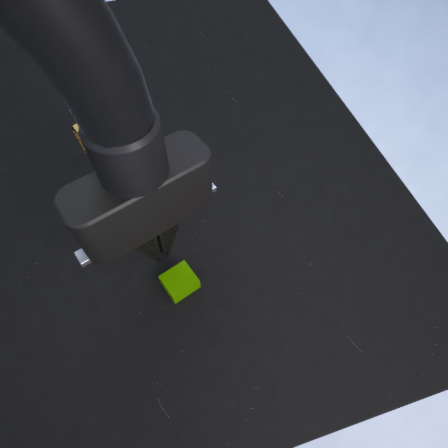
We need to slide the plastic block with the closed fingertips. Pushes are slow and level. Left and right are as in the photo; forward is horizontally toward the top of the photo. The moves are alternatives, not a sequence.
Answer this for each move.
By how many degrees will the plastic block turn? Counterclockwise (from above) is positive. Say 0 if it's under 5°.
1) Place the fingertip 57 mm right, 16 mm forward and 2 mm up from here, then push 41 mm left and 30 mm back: 38
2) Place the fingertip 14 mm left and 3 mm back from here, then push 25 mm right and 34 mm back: 30
